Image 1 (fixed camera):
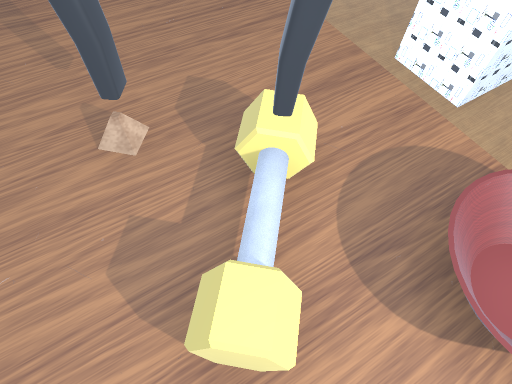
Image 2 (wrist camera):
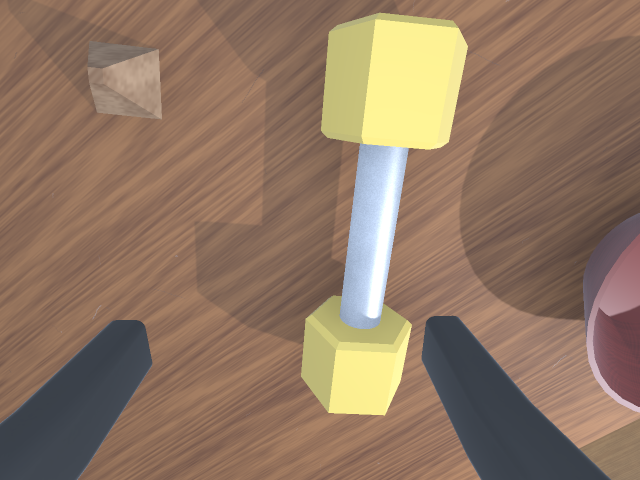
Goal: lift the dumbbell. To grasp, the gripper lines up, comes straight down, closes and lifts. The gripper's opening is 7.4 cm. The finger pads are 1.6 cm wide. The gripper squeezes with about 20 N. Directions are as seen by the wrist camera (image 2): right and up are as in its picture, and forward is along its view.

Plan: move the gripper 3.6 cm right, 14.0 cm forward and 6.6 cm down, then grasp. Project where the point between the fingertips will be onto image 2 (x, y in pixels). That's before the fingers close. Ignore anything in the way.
(359, 378)

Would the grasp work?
No.

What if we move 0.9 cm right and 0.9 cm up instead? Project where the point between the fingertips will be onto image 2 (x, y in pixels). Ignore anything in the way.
(322, 311)

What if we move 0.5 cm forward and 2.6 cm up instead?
(289, 245)

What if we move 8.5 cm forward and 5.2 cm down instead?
(303, 394)

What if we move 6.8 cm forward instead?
(301, 299)

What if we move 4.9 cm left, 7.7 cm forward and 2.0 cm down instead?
(203, 336)

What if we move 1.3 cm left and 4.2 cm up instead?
(241, 188)

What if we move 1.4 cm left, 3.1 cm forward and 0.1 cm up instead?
(258, 313)

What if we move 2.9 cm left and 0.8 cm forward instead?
(190, 334)
